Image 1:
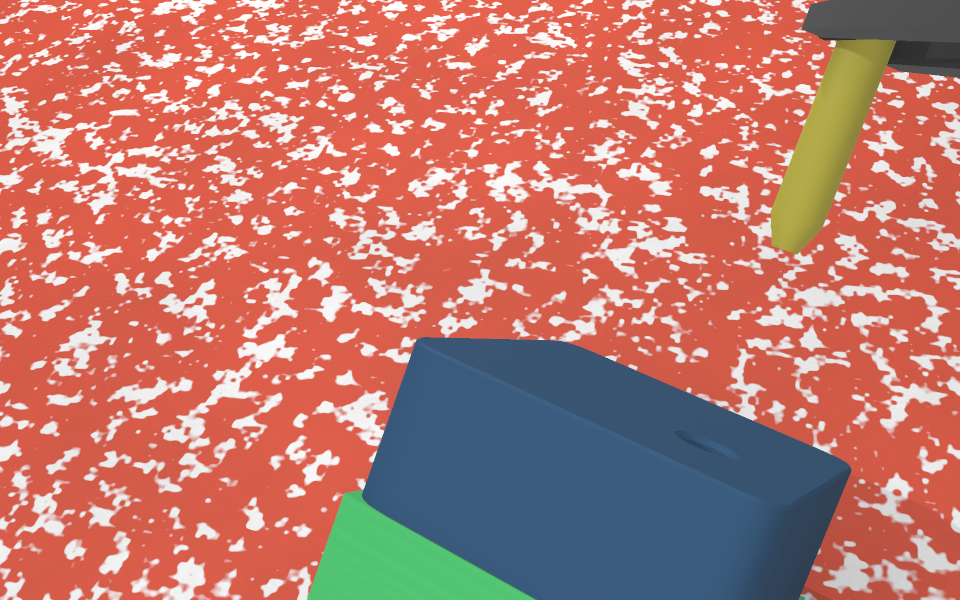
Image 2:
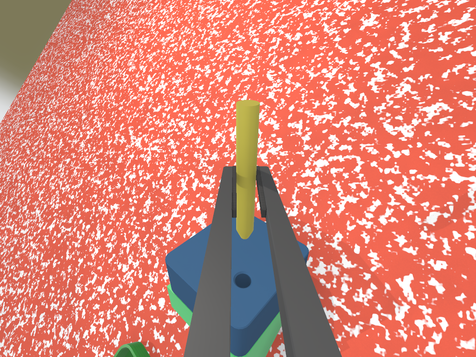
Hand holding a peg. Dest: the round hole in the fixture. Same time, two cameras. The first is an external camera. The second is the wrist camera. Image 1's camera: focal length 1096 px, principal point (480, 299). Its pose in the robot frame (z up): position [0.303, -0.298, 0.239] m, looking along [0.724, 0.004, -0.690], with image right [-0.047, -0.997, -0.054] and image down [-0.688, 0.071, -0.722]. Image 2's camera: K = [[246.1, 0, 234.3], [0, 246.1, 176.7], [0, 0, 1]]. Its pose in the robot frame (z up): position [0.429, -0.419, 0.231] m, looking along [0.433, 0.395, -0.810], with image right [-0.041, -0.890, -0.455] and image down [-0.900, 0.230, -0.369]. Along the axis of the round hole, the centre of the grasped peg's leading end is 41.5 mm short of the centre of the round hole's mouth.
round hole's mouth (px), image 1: (706, 444)
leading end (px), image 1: (784, 250)
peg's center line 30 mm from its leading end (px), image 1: (842, 103)
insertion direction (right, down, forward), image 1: [-0.33, 0.93, 0.12]
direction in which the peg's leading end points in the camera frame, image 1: [-0.33, 0.93, 0.12]
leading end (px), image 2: (244, 236)
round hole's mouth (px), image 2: (243, 279)
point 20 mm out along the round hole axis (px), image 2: (243, 260)
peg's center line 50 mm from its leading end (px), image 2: (246, 162)
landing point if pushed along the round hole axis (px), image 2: (243, 279)
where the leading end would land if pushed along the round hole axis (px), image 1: (707, 445)
